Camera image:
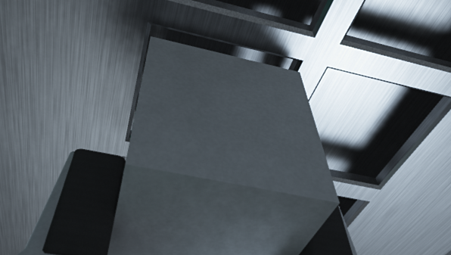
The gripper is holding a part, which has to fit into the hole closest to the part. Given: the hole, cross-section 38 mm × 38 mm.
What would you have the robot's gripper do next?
It's lined up and straight, so guide it straight in.
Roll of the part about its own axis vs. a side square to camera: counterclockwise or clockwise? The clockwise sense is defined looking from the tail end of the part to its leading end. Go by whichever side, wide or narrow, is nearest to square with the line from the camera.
Clockwise
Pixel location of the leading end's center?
[207, 113]
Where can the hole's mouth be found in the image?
[206, 104]
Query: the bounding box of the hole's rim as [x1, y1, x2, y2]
[128, 26, 298, 162]
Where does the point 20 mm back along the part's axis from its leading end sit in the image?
[207, 167]
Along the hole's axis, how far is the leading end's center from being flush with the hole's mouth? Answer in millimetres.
4 mm
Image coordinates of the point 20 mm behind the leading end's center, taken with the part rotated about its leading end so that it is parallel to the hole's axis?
[207, 167]
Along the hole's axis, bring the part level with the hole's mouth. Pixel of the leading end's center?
[207, 103]
